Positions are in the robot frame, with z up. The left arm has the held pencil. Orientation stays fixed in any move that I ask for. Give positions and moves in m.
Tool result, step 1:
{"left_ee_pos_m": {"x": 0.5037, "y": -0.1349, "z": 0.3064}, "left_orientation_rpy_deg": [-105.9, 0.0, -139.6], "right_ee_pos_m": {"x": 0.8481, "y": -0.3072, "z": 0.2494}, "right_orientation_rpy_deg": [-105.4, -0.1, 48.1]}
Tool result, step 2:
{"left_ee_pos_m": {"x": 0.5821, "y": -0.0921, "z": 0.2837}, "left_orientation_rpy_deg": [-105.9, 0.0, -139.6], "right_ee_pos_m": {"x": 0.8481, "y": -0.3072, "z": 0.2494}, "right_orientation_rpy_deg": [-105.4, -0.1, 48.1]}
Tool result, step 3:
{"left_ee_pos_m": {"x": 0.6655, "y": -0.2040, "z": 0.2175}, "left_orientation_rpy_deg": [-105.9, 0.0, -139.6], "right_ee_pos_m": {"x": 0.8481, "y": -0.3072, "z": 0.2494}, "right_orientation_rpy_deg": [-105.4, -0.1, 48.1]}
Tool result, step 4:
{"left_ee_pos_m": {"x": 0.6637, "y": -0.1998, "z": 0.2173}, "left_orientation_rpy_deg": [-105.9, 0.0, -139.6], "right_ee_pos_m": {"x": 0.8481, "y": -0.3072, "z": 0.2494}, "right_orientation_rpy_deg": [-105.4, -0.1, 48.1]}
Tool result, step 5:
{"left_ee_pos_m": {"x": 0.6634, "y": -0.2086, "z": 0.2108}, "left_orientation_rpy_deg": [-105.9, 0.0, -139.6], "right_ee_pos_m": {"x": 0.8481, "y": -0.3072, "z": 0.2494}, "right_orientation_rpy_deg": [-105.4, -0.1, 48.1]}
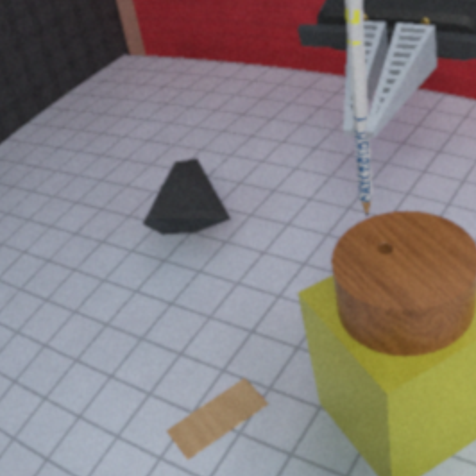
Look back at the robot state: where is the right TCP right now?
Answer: {"x": 0.8481, "y": -0.3072, "z": 0.2494}
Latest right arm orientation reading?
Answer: [-105.4, -0.1, 48.1]
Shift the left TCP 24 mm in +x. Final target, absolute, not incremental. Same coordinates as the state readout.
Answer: {"x": 0.6874, "y": -0.2086, "z": 0.2108}
